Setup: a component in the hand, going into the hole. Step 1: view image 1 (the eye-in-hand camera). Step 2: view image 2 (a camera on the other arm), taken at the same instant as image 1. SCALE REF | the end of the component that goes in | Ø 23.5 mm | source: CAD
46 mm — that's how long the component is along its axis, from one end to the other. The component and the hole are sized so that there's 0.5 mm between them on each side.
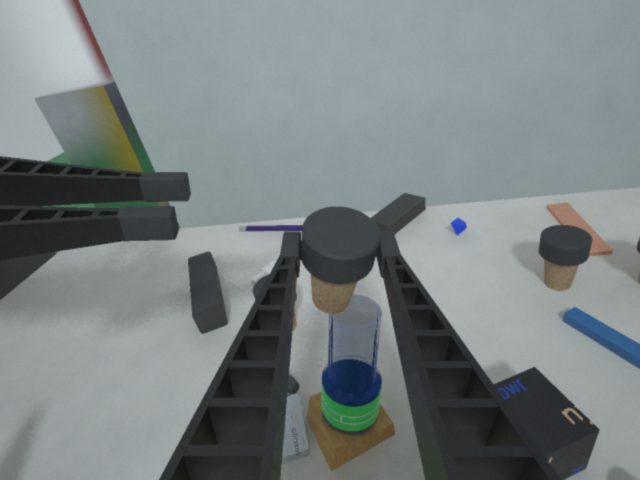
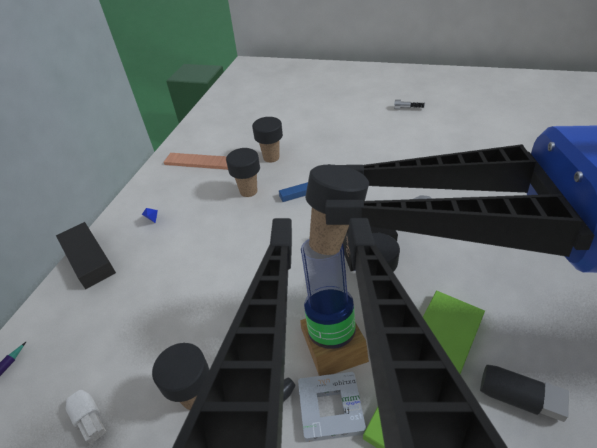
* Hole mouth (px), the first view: (354, 309)
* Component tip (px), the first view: (330, 298)
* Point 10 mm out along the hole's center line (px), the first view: (355, 294)
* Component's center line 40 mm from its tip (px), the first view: (339, 239)
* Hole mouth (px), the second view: (321, 247)
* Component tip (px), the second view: (324, 245)
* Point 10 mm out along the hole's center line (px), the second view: (320, 234)
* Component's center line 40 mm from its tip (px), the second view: (337, 185)
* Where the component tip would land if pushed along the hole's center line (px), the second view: (326, 259)
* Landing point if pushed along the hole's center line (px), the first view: (330, 314)
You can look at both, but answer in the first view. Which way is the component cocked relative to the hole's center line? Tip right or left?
Left
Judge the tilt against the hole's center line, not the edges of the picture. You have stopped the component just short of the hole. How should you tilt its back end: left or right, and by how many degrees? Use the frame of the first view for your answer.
Left, 6°
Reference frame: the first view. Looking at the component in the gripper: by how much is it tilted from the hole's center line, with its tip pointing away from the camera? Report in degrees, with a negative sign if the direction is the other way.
15
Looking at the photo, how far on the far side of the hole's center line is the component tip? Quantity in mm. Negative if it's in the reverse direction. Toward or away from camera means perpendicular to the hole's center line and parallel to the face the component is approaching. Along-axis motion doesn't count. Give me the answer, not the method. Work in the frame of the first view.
-4.5
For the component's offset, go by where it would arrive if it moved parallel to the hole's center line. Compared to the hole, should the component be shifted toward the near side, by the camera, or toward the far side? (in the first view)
Toward the far side, 4.5 mm.
